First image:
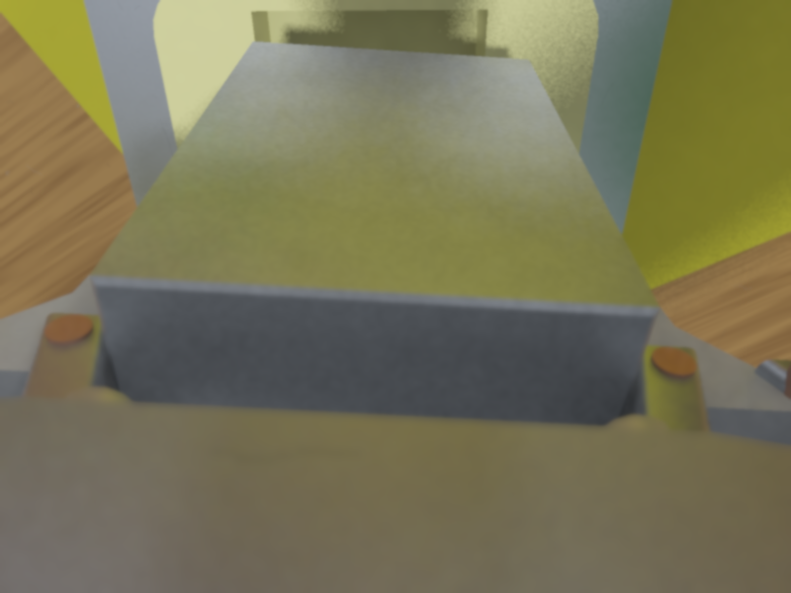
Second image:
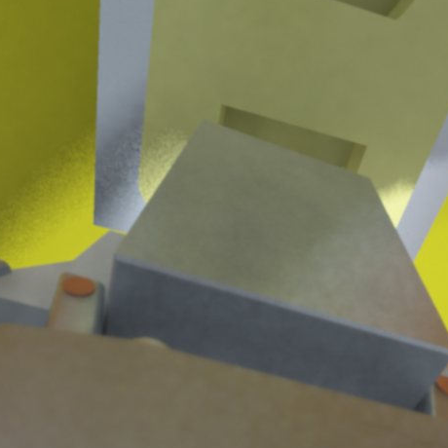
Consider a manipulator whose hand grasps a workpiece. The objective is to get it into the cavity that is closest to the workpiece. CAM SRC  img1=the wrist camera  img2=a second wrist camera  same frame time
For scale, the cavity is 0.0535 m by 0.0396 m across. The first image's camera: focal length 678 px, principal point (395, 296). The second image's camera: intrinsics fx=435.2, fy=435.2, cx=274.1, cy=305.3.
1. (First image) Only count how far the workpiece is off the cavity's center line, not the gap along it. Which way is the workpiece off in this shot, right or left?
It's off to the right.
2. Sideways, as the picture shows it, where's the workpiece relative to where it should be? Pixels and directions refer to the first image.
Too far right
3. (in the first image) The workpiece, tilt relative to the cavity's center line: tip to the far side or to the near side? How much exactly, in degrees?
0.5° to the far side
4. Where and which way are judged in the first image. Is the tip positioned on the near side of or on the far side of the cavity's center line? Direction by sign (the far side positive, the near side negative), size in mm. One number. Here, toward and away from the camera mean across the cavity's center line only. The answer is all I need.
-1
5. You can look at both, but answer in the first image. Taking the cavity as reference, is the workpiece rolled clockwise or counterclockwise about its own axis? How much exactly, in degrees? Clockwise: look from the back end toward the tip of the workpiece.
3.9° clockwise
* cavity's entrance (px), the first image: (371, 96)
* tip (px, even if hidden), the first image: (386, 145)
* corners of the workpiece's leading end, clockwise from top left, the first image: (256, 44), (524, 61), (496, 231), (266, 218)
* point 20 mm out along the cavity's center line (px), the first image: (369, 127)
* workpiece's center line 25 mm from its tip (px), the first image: (383, 200)
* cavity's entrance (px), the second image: (281, 179)
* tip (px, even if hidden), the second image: (268, 207)
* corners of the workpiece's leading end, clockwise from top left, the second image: (204, 121), (366, 178), (321, 276), (178, 233)
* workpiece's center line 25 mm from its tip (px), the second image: (267, 242)
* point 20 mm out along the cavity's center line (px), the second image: (281, 198)
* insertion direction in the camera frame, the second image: [0.02, -0.56, 0.83]
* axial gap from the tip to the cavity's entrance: 30 mm
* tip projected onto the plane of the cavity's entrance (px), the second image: (271, 177)
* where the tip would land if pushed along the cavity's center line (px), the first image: (387, 95)
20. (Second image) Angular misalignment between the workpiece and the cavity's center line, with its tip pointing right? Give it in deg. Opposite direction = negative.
-0.4
